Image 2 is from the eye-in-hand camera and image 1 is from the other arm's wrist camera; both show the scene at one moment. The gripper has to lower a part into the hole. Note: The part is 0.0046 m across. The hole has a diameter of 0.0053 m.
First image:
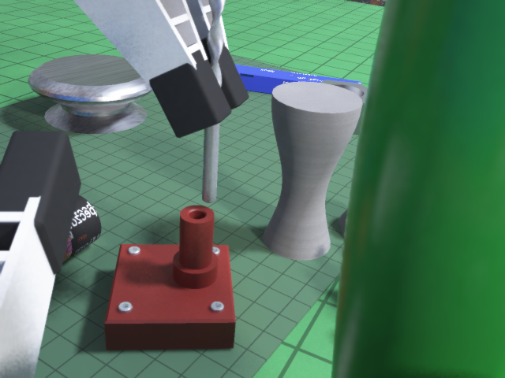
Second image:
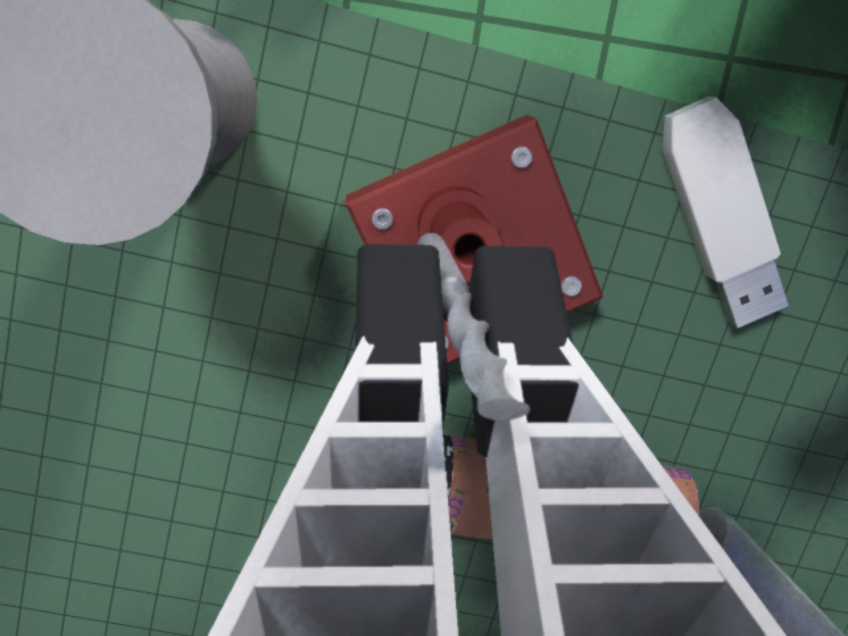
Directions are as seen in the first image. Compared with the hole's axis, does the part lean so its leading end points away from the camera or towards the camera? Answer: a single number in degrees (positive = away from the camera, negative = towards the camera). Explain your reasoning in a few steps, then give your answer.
If it were straight, the part would be seen about 59° from end-on
It's seen about 58° from end-on
Its rear end leans 59 - 58 = 1° towards the camera, so its leading end points away from the camera
Final answer: 1
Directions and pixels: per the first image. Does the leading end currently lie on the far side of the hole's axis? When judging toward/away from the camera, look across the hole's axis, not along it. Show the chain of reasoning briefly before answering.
The first image: leading end at (209, 200), hole at (197, 213)
The second image: leading end at (430, 246), hole at (470, 250)
Let g be the gap along the axis, d the offset away from the first image's camera, and s the offset to the right in the first image
s ≈ 3.6 mm
In the first image it looks 4.6 mm out along the axis: 0.85 g + 0.53 d - 0.01 s = 4.6
In the second image it looks -5.3 mm across the axis (right is positive): -0.99 d + 0.14 s = -5.3
Solving: g = 1.8 mm, d = 5.9 mm
Final answer: yes
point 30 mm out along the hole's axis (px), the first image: (200, 125)
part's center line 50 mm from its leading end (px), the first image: (215, 46)
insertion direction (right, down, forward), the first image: [-0.08, 0.87, 0.48]
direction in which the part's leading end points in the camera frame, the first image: [-0.08, 0.86, 0.50]
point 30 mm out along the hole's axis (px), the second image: (497, 299)
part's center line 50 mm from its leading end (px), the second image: (474, 344)
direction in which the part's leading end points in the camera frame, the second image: [-0.08, -0.30, 0.95]
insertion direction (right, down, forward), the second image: [-0.07, -0.30, 0.95]
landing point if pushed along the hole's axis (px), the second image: (430, 243)
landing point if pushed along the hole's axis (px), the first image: (208, 204)
